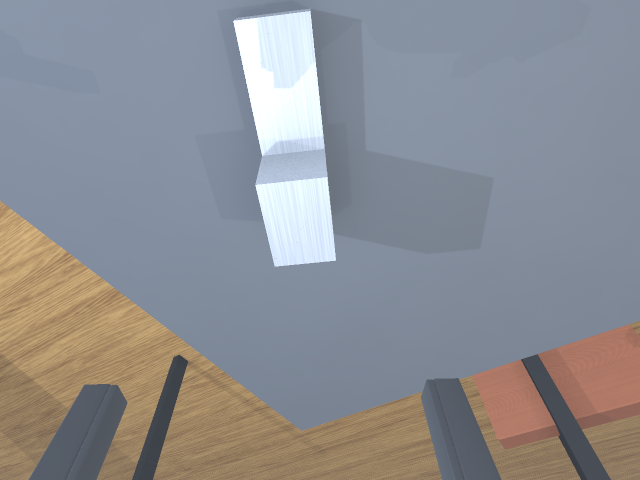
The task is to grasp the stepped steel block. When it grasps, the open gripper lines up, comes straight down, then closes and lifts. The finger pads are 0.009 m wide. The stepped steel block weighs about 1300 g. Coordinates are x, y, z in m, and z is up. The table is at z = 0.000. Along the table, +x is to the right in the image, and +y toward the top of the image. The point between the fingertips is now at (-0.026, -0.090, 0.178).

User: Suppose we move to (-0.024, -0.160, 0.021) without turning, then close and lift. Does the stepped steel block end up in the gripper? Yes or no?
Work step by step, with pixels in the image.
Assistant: Open fingertips: (240, 247) and (356, 246)
Their height above the table: 0.021 m
Way in: clear.
Between the pads: nothing. They close 0.002 m to the side of it.
Answer: No

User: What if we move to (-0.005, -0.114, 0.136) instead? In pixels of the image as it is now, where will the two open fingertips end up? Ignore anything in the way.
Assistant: (232, 331) and (438, 328)

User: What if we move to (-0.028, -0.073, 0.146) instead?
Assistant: (138, 273) and (399, 271)

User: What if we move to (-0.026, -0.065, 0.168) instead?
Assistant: (107, 307) and (429, 303)

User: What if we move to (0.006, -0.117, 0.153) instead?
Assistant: (256, 370) and (476, 366)
